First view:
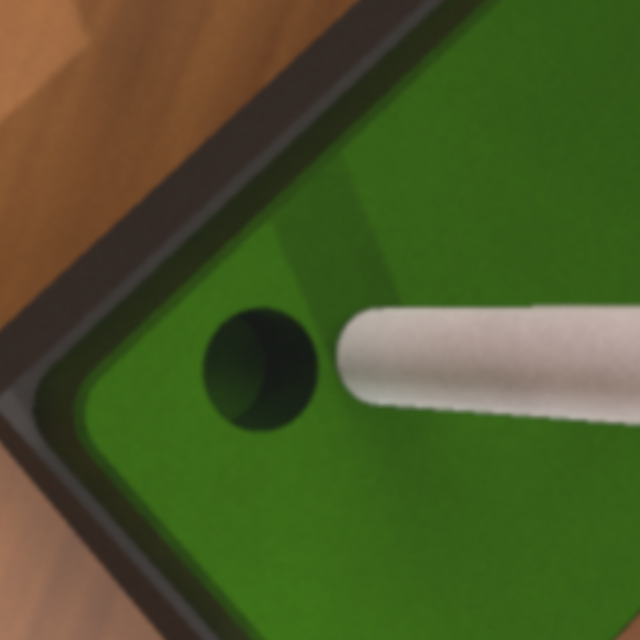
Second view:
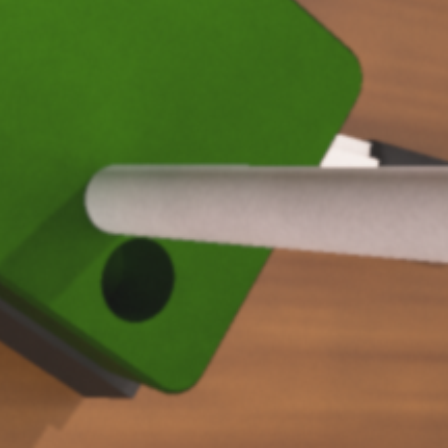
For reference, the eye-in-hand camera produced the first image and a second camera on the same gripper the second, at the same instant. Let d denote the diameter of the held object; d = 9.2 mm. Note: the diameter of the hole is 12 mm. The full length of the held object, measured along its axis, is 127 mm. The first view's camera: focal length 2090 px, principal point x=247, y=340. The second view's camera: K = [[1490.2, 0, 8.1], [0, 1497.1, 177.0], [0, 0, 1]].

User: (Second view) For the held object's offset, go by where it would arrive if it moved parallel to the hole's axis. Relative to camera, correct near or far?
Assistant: Far
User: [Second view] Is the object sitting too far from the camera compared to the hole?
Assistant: No
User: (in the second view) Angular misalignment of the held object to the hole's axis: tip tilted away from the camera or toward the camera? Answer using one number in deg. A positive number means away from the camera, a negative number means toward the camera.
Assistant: 2.0
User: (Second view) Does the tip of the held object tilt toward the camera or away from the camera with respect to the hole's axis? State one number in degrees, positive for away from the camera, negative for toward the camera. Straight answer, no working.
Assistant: 2.0
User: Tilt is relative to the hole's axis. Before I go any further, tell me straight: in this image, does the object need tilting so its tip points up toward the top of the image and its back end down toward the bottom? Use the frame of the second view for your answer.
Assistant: Yes
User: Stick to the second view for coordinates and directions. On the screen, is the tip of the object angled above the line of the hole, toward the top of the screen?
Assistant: No
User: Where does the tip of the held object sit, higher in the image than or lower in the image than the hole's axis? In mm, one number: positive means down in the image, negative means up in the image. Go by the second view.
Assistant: -10
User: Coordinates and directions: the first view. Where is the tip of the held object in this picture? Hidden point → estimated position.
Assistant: x=379, y=356
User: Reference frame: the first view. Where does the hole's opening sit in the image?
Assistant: x=261, y=369
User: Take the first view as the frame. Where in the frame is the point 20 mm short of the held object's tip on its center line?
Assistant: x=486, y=359
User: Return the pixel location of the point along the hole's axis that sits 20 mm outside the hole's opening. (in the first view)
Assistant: x=344, y=375
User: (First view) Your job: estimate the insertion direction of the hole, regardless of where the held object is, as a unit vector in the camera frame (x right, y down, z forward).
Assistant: [-0.36, -0.01, 0.93]
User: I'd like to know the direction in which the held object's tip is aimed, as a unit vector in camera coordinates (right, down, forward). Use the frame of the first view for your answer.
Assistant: [-0.42, -0.01, 0.91]
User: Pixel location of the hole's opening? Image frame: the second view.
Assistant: x=138, y=280
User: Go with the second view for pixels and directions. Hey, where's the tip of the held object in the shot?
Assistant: x=115, y=199
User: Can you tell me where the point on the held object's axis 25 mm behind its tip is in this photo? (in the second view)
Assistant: x=215, y=203
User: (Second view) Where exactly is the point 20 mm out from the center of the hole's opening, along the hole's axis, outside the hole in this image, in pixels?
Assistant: x=219, y=302
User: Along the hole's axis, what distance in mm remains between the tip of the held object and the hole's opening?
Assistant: 0 mm
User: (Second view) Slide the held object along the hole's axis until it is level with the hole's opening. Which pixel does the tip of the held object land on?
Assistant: x=113, y=199
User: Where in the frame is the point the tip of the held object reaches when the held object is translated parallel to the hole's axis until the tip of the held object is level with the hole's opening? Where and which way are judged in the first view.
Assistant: x=377, y=356
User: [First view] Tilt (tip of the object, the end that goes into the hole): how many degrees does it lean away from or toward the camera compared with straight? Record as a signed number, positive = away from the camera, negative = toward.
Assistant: -4.0°
